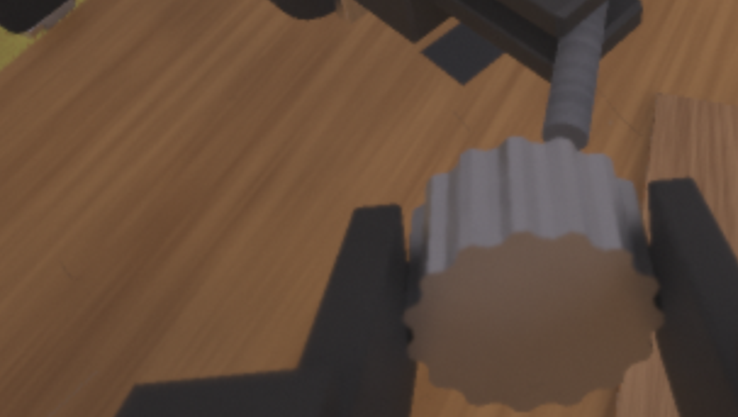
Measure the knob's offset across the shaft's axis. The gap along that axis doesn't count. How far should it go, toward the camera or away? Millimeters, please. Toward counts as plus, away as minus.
-3.7 mm
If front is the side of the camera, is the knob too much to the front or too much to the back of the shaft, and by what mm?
Too much to the front, 3.7 mm.
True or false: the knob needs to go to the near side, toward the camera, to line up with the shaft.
False
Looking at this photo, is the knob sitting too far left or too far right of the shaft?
It's sitting too far left.
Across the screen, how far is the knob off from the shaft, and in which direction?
3.3 mm to the left
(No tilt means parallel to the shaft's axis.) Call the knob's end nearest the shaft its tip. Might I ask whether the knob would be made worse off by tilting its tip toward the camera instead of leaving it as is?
No
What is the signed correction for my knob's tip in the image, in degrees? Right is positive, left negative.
11°
